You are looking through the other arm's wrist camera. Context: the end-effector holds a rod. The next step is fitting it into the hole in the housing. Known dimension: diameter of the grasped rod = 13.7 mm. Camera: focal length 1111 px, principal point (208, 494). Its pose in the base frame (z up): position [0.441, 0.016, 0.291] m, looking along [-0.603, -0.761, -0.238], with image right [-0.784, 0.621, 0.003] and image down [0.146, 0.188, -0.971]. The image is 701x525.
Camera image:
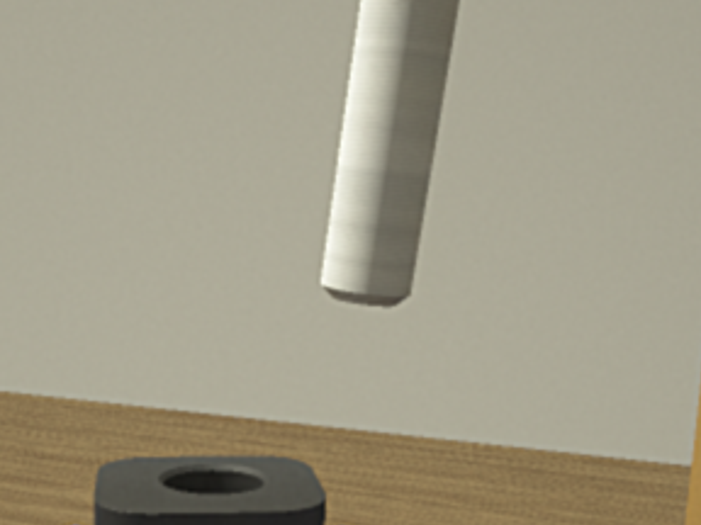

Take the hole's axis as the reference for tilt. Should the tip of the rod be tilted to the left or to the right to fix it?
The tip should be tilted to the right.
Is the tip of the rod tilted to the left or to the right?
The tip is tilted to the left.
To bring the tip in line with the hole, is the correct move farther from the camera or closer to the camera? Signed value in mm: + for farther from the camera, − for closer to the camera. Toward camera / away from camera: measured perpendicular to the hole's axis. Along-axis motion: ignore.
-24.6
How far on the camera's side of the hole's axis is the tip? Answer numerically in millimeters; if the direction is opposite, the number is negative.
-24.6
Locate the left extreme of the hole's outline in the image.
(163, 477)
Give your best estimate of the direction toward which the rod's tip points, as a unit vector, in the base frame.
[0.04, -0.12, -0.99]
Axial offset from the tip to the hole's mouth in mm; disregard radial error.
21.7 mm
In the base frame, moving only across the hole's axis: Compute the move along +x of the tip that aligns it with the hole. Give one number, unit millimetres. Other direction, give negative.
32.2
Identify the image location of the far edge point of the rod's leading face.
(362, 296)
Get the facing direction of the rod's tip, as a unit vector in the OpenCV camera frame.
[-0.11, 0.95, 0.30]
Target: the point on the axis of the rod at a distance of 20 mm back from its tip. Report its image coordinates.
(384, 165)
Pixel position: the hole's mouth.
(213, 478)
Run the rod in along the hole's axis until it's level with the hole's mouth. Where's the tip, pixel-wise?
(358, 438)
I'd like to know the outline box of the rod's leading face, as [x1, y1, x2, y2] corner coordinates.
[331, 295, 396, 306]
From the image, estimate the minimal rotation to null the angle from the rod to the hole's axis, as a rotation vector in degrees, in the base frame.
[5, 4, 0]
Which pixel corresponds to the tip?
(363, 301)
